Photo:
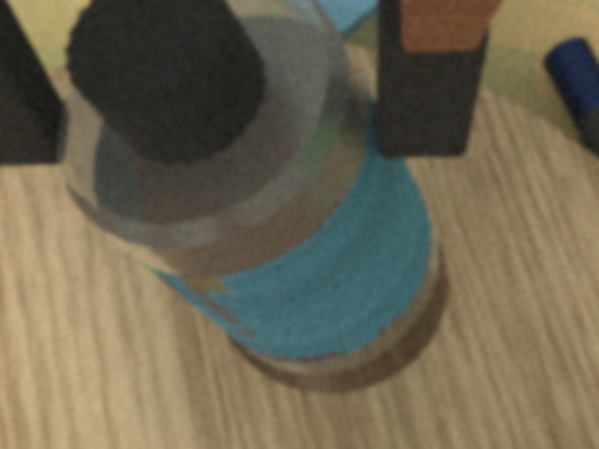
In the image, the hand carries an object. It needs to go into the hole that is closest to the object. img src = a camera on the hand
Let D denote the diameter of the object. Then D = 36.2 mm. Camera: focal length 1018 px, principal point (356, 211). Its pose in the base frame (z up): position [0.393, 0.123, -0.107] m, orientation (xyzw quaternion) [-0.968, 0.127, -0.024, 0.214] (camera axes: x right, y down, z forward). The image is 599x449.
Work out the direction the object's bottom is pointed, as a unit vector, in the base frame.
[0.25, -0.08, -0.96]
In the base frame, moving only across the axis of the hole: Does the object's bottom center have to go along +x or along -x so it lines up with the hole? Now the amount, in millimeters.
0.1 mm +x
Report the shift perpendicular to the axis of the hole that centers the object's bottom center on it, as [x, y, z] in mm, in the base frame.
[0.1, 0.0, 0.0]
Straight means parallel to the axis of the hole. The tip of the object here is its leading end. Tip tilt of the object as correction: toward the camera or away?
As correction, the tip should be tilted 2.2° away from the camera.
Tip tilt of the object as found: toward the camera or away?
As found, the tip is tilted 2.2° toward the camera.
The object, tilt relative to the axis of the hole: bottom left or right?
Right
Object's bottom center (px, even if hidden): (329, 266)
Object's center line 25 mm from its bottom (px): (275, 198)
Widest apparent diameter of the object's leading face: 204 px
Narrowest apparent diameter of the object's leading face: 178 px
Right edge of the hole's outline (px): (447, 268)
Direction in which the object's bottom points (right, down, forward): [0.27, 0.42, 0.87]
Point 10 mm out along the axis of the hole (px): (329, 255)
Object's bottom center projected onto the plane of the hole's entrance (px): (330, 278)
